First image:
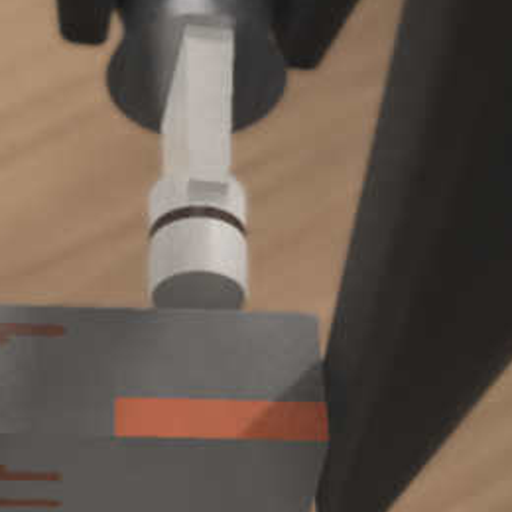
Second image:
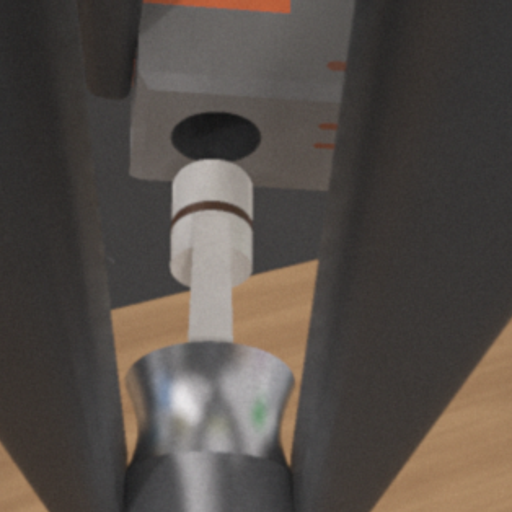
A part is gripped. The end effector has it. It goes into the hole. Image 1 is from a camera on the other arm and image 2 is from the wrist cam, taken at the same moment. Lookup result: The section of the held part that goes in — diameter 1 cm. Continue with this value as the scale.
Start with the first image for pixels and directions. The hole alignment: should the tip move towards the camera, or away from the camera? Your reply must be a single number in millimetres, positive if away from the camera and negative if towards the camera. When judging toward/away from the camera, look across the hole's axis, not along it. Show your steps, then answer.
The first image: tip at [198, 298], hole at [193, 370]
The second image: tip at [212, 183], hole at [216, 138]
Let g be the gap along the axis, d the offset away from the first image's camera, and s the offset to the right in the first image
s ≈ 0.8 mm
In the first image it looks 7.3 mm out along the axis: 0.79 g - 0.61 d = 7.3
In the second image it looks 5.6 mm out along the axis: 0.83 g + 0.54 d - 0.12 s = 5.6
Solving: g = 8.0 mm, d = -1.7 mm
So: 1.7
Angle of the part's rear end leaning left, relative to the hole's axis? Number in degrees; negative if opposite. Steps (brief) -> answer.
Tip at [198, 298]
30 mm back along its center line: [196, 74]
If it were straight, that would be at [190, 93]
The difference has a component of 6.8 px right
At about 8.98 px/mm, that's 6.8 / 8.98 = 0.8 mm
Its rear end leans asin(0.8 / 30) = 2° that way, so its tip points left
So: -2
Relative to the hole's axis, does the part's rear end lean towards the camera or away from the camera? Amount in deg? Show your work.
Tip at [198, 298]
30 mm back along its center line: [196, 74]
If it were straight, that would be at [190, 93]
The difference has a component of 19.3 px towards the camera
At about 6.8 px/mm, that's 19.3 / 6.8 = 2.8 mm
Its rear end leans asin(2.8 / 30) = 5° that way, so its tip points away from the camera
So: 5° towards
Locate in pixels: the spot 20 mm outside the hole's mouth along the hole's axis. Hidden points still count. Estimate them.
[187, 222]
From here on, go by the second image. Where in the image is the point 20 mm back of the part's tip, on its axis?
[210, 317]
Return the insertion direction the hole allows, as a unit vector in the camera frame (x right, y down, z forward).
[0.00, -0.94, 0.34]
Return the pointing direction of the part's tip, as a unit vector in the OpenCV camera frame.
[0.01, -0.90, 0.43]
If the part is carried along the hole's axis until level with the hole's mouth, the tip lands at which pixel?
[212, 130]
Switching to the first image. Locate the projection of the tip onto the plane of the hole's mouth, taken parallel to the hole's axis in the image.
[200, 360]
